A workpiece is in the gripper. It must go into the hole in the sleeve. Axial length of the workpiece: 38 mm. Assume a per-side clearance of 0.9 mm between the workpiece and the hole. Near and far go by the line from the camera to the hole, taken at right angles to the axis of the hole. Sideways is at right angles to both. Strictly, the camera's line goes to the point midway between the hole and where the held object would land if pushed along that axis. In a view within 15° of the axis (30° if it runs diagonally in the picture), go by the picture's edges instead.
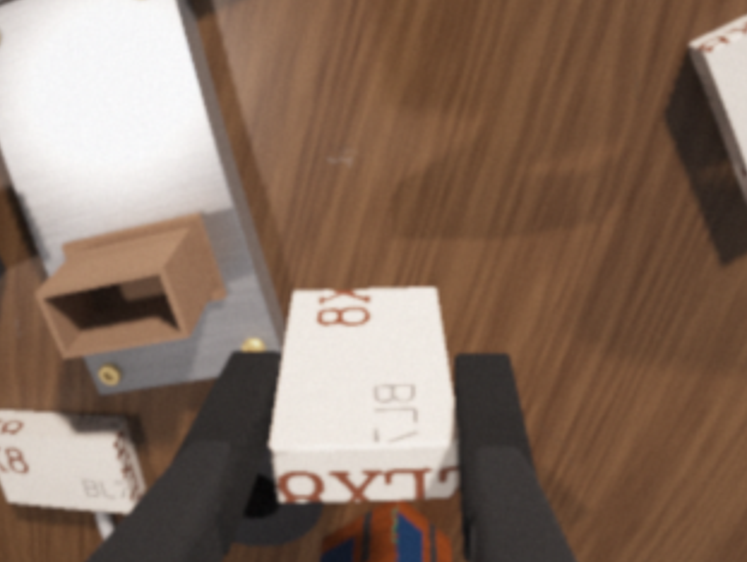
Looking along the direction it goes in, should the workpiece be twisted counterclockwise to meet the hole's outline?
Yes.

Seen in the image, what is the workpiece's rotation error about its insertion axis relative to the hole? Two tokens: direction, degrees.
clockwise 12

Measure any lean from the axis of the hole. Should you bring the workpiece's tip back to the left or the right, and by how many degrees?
The right, 4°

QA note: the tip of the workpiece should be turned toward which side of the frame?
Right

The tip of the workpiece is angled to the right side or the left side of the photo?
It is angled to the left side.

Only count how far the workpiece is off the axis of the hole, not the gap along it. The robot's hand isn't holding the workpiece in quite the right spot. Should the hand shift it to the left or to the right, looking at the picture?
It should shift it to the left.

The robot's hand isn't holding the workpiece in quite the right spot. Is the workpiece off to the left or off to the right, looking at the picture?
It's off to the right.

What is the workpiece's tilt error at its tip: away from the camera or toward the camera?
The tip is off by 2° toward the camera.

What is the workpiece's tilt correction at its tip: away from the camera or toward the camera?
The tip needs 2° away from the camera.

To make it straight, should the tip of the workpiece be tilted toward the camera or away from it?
The tip should be tilted 2° away from the camera.

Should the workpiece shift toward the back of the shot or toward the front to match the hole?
Toward the back

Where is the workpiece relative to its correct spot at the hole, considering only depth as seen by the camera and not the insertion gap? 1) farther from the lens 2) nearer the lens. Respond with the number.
2

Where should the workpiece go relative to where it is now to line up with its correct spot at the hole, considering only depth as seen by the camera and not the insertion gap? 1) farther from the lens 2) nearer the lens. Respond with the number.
1
